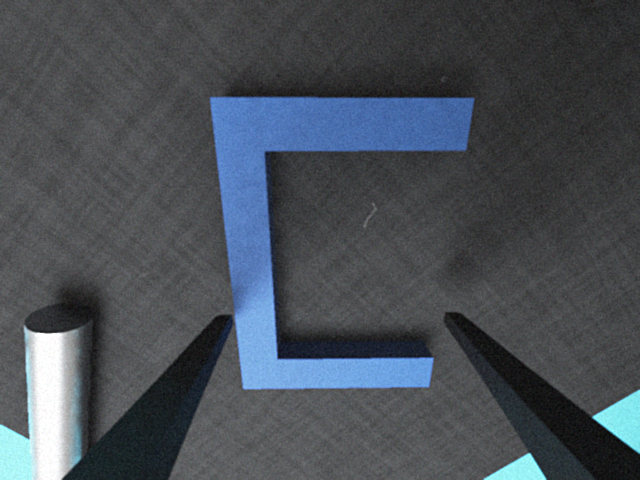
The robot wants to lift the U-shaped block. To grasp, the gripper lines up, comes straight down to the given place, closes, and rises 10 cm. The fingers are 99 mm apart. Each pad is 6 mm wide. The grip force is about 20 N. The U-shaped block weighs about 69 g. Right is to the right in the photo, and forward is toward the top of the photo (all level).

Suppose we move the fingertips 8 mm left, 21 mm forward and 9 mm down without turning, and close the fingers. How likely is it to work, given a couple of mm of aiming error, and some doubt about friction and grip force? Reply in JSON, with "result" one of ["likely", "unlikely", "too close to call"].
{"result": "likely"}
